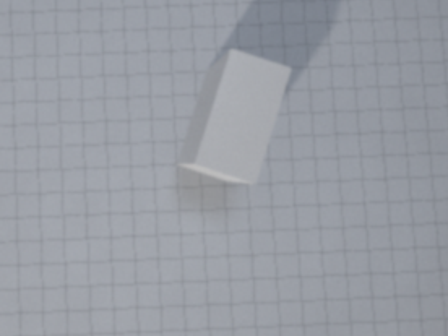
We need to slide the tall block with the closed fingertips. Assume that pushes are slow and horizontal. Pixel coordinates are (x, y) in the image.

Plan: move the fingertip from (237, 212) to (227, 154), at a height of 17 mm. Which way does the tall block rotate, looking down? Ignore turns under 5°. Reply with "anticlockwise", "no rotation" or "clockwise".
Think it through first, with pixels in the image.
In the image, it goes mostly up.
The center of mass is at (228, 120). Projected to the push's height, it's at (221, 123).
The push's line passes through the center of mass.
Pushing up, through the center of mass, slides it with almost no turn.
Answer: no rotation
